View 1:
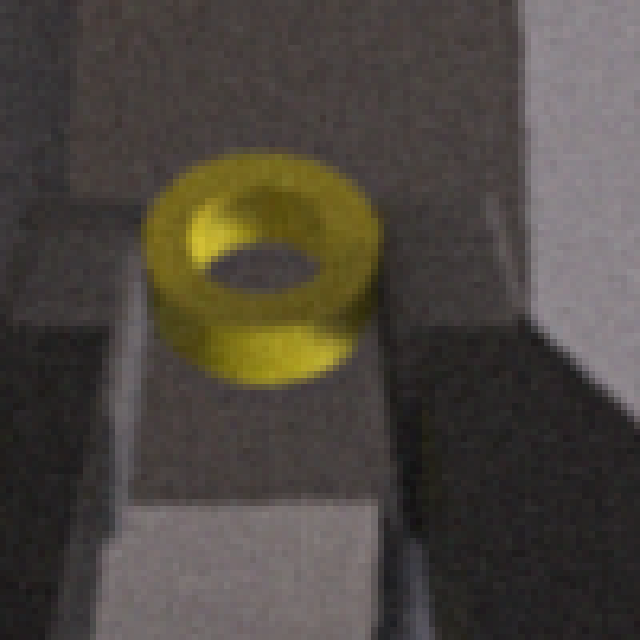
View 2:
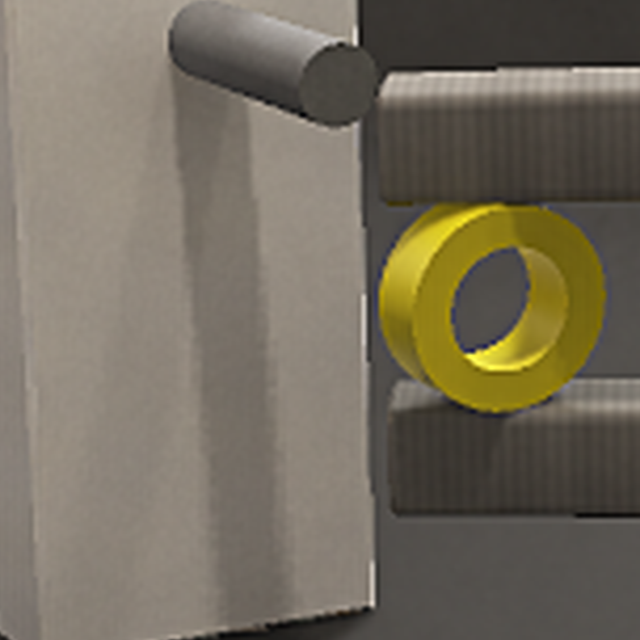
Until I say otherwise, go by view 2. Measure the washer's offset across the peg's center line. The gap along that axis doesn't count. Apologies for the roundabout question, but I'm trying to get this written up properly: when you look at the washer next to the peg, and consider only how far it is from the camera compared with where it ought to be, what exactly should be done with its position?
Move it closer to the camera
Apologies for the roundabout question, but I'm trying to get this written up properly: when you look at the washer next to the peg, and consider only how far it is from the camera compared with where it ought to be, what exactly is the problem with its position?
It's too far from the camera
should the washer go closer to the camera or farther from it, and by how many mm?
closer to the camera, 5.2 mm
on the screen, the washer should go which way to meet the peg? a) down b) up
b
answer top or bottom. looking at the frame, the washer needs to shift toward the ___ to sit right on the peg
top
